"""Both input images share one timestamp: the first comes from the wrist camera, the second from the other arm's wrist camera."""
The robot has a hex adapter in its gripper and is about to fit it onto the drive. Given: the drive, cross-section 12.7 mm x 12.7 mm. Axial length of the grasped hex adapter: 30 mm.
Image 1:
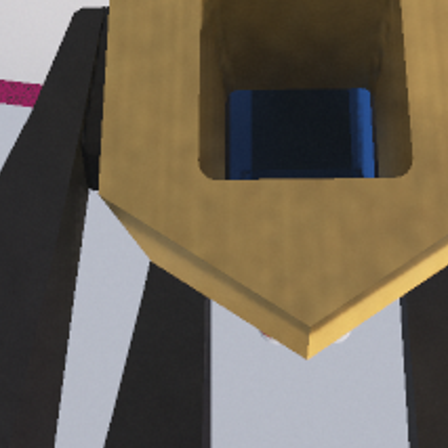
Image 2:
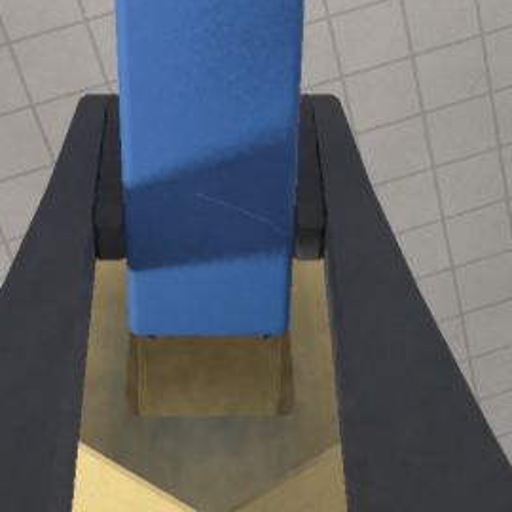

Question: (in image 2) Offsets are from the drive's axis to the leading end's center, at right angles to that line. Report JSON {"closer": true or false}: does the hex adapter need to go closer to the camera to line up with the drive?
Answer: {"closer": false}
